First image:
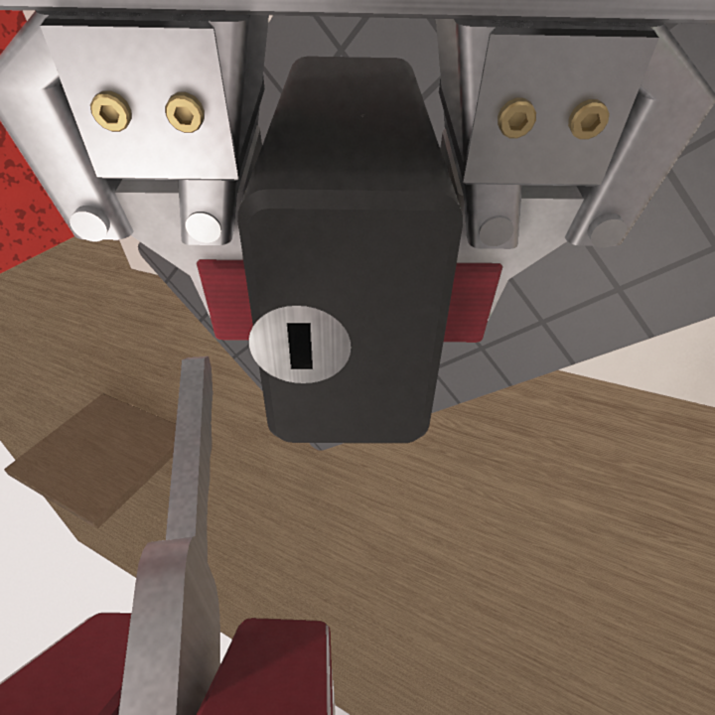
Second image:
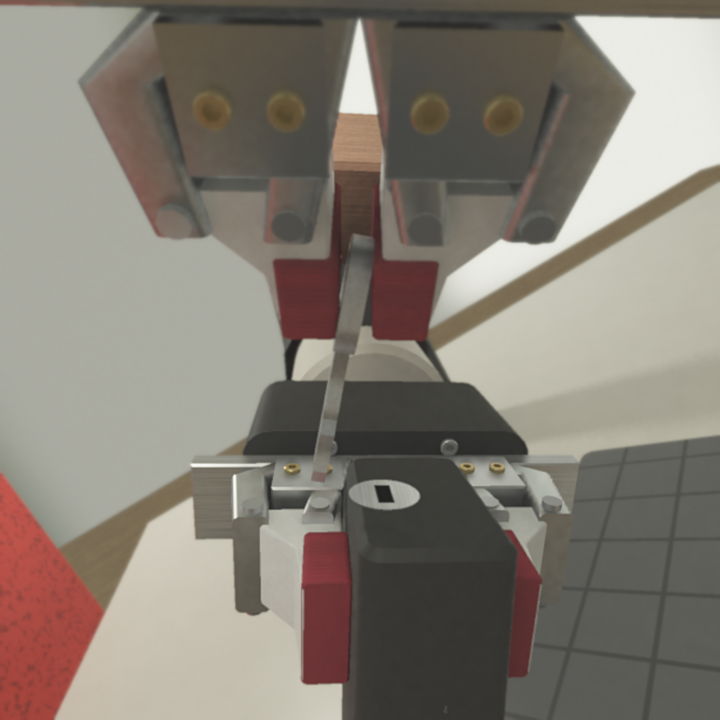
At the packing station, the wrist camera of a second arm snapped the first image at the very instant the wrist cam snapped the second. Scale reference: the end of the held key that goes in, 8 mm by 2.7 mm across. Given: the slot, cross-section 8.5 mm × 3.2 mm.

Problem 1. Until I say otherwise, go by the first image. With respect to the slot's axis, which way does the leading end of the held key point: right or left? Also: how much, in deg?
left, 10°
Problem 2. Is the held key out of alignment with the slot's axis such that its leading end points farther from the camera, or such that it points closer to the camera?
closer
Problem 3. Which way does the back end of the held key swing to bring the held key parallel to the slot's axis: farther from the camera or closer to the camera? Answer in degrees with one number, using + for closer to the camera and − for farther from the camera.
+3
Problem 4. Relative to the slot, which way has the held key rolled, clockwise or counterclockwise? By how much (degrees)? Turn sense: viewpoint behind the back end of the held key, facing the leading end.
clockwise, 1°
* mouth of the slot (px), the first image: [300, 346]
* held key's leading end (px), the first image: [199, 362]
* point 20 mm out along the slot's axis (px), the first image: [286, 465]
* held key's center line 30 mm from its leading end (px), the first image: [185, 596]
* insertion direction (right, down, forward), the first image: [-0.01, -0.66, 0.75]
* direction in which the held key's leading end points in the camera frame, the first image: [-0.16, -0.73, 0.67]
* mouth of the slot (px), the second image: [384, 493]
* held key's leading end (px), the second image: [317, 478]
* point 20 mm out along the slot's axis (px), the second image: [387, 395]
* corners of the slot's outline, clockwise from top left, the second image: [373, 485], [389, 485], [395, 503], [378, 503]
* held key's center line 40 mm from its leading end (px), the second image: [356, 275]
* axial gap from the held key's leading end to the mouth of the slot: 3.3 mm
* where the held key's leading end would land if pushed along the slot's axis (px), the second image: [317, 494]
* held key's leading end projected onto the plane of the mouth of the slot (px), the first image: [205, 346]
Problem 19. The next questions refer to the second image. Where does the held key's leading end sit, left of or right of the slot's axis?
left
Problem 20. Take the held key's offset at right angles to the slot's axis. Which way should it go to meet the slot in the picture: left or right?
Right
